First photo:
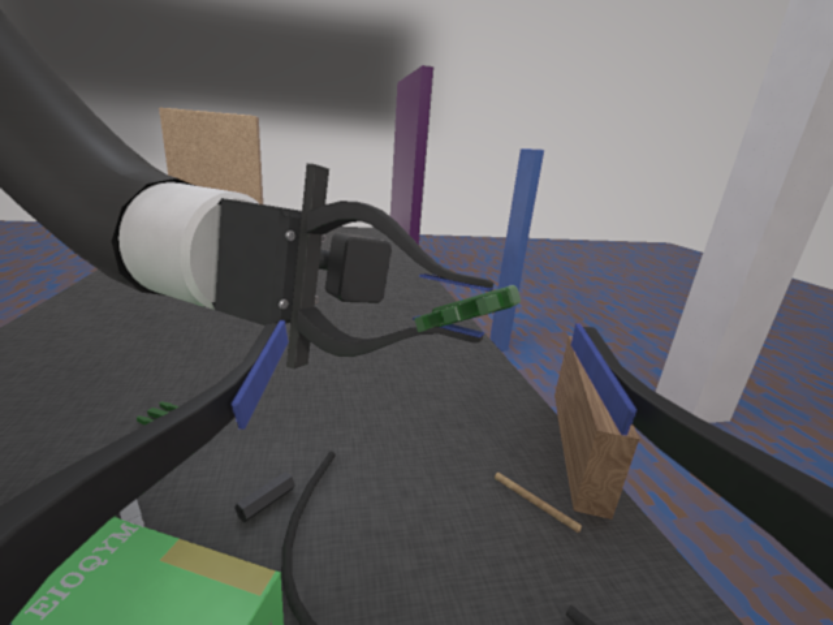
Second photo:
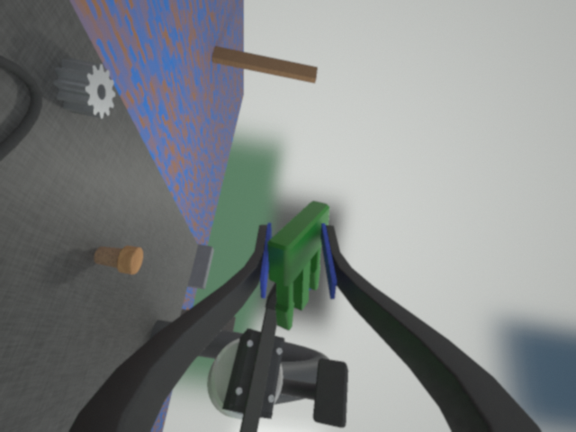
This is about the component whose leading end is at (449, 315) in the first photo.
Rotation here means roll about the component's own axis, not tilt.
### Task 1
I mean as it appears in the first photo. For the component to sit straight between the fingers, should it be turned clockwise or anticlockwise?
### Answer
clockwise
